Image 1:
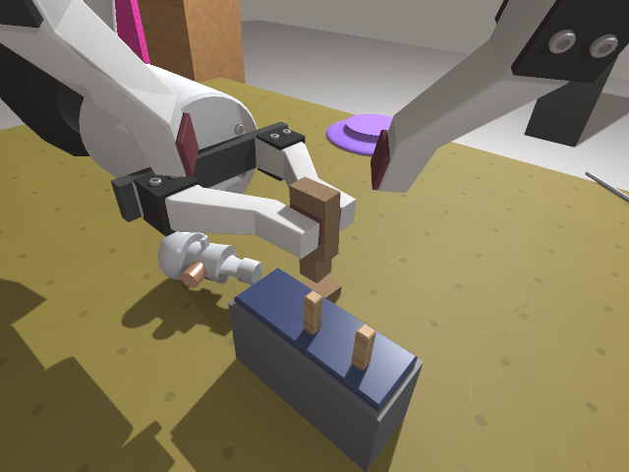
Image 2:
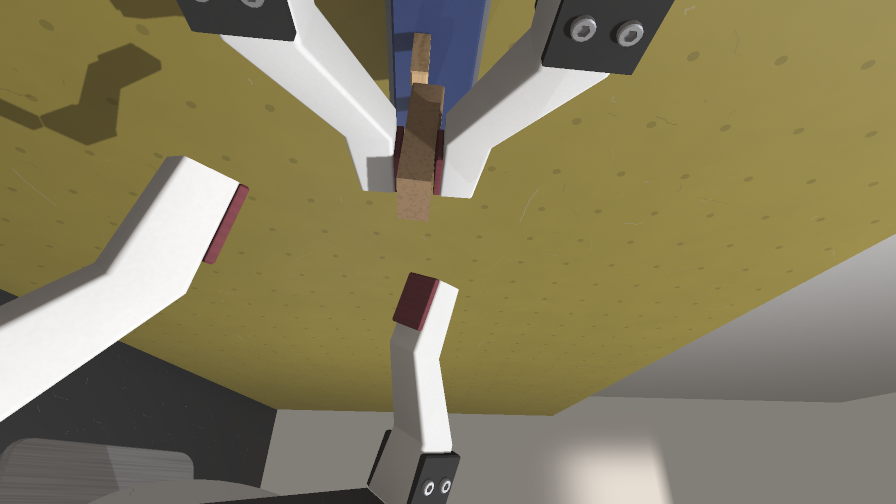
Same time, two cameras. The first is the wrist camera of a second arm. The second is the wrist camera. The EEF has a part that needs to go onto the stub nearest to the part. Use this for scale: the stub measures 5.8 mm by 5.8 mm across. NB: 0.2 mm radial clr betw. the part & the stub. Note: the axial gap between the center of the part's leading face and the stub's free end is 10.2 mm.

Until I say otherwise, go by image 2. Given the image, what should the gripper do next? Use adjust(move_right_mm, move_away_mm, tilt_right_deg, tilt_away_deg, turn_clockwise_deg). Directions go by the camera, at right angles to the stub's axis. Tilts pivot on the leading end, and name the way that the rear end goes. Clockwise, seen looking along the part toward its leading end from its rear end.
adjust(-3.3, 2.2, 3, 1, 0)
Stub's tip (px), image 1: (313, 296)
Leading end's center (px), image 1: (315, 272)
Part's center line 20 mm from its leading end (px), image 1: (315, 235)
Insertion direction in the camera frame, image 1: [-0.04, 0.81, 0.59]
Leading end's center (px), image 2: (428, 97)
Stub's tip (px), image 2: (418, 80)
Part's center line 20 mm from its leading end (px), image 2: (421, 143)
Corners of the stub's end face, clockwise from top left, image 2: (412, 73), (426, 75), (425, 86), (411, 85)
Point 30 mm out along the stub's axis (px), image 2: (412, 148)
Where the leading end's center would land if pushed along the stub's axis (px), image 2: (429, 75)
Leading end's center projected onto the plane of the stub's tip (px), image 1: (314, 289)
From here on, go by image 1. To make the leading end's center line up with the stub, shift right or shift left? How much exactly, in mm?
0.5 mm left
